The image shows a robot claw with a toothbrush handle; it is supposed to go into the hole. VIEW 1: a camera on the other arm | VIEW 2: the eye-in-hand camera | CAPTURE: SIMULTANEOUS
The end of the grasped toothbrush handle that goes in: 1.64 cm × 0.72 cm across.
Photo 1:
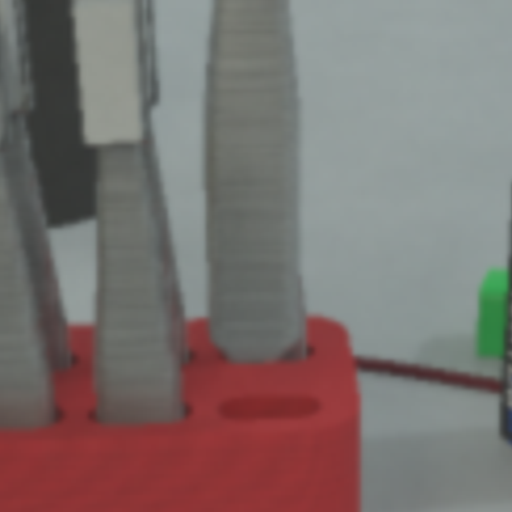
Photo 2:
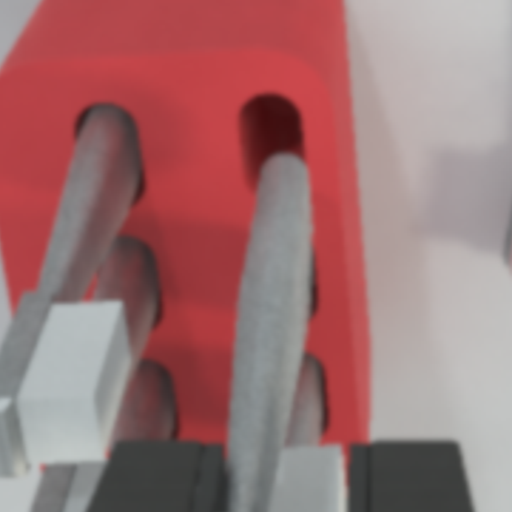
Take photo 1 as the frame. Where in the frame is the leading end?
[254, 357]
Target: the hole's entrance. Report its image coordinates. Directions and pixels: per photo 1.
[268, 407]
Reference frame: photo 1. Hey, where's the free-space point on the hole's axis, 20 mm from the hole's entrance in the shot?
[265, 305]
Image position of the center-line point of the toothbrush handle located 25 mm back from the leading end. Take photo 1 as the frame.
[252, 222]
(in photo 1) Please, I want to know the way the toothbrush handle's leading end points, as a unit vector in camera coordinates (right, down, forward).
[0.05, 0.87, 0.48]
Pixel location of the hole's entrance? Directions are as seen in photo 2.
[272, 148]
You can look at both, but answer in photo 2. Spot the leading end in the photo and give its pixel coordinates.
[288, 191]
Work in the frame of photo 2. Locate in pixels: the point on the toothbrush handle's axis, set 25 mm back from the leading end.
[277, 270]
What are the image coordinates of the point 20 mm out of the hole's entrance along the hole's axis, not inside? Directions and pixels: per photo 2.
[263, 205]
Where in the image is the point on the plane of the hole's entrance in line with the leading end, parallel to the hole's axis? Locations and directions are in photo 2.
[292, 159]
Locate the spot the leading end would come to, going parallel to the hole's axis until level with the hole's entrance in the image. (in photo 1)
[256, 414]
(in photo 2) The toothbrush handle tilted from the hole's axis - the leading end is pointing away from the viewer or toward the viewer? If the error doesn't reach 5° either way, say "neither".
neither
